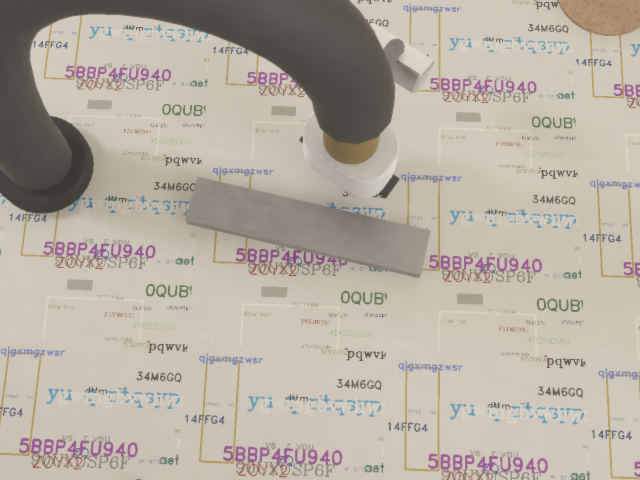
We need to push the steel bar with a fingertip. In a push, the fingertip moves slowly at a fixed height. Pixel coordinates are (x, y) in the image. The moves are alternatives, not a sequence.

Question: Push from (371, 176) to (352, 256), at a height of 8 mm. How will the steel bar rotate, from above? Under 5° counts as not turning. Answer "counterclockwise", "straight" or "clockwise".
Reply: clockwise

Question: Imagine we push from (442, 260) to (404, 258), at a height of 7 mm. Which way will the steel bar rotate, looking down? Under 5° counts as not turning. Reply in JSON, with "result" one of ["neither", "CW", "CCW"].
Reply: {"result": "neither"}

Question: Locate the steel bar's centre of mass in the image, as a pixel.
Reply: (307, 227)

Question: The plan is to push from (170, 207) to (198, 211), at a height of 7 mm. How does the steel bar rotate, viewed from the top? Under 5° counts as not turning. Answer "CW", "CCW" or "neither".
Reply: neither

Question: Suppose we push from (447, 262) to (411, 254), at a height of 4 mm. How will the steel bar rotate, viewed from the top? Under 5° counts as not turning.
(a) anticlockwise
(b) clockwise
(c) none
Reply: c
